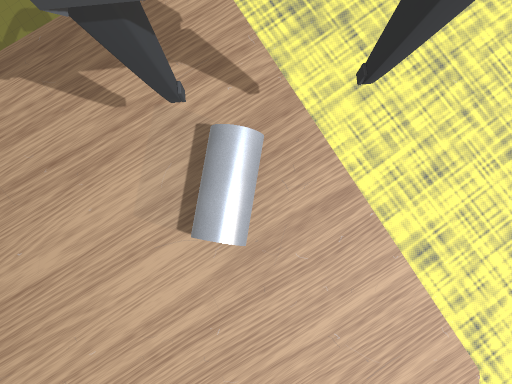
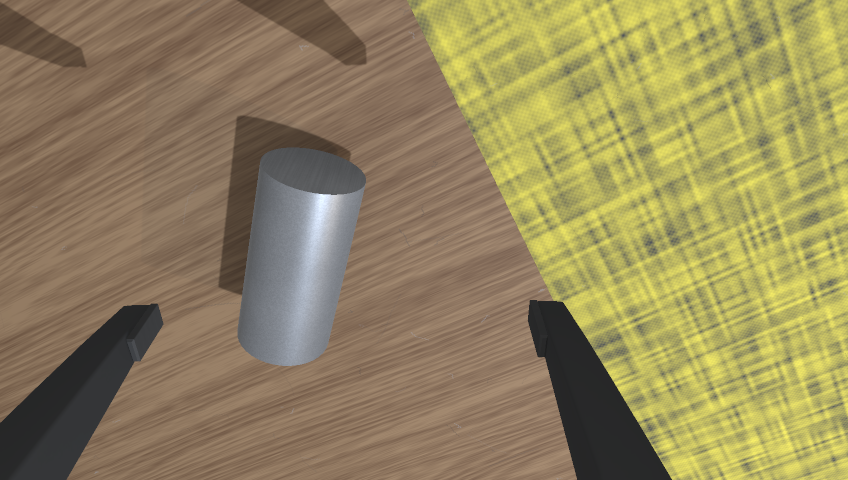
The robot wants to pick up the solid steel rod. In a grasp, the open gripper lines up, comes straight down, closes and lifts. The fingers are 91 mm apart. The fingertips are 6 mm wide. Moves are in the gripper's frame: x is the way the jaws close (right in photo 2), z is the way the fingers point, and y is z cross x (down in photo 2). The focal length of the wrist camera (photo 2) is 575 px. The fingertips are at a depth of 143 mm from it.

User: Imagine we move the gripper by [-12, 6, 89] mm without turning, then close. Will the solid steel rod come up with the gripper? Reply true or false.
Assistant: false

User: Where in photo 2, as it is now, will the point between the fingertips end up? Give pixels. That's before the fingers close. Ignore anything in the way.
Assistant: [340, 187]
